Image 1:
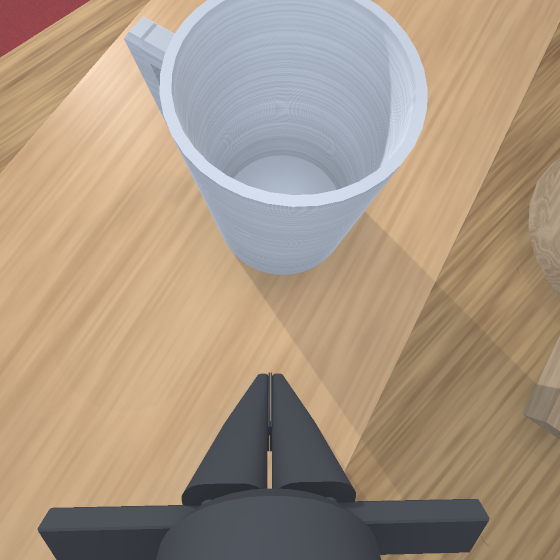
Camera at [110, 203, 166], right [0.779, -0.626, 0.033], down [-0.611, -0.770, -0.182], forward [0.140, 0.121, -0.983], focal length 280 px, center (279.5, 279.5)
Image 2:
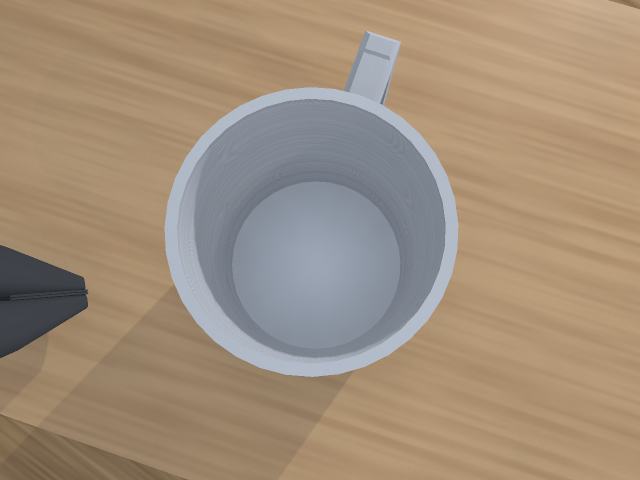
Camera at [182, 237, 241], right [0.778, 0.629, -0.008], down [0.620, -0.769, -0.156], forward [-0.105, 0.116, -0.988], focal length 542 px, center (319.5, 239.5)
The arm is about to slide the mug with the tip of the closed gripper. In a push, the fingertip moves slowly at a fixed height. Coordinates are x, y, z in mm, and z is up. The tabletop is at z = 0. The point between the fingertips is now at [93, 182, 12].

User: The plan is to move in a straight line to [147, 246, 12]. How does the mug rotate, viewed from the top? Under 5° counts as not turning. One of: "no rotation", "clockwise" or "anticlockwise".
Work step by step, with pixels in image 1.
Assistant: The push goes from [270, 384] to [273, 232].
In image 1, it goes mostly up.
The center of mass is at [275, 171]. Projected to the push's height, it's at [274, 198].
The push's line passes through the center of mass.
Pushing up, through the center of mass, slides it with almost no turn.
Answer: no rotation

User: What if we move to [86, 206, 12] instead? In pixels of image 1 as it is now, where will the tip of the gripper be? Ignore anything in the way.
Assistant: [231, 355]
